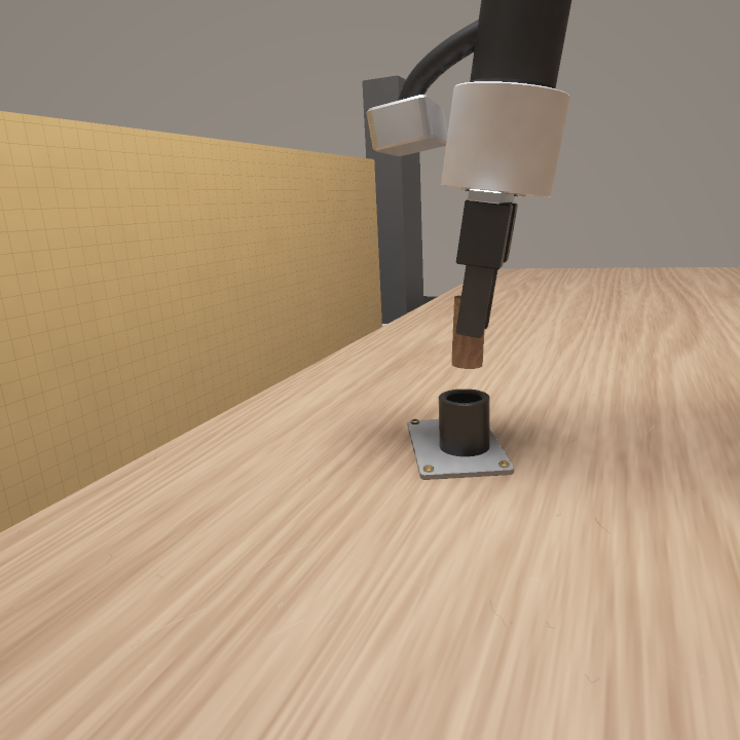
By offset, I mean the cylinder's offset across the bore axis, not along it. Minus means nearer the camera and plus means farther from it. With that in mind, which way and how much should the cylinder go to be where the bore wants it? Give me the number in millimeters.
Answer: -15.7 mm

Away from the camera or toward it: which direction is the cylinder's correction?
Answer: Toward the camera.

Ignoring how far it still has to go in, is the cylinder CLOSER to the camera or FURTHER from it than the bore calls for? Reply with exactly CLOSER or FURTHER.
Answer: FURTHER

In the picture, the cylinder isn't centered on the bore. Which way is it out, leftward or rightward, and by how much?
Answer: Rightward, 2.1 mm

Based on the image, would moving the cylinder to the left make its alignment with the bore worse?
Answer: No

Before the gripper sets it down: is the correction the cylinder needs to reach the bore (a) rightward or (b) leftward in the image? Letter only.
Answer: b

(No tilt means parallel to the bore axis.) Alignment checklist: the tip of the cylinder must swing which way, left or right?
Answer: right
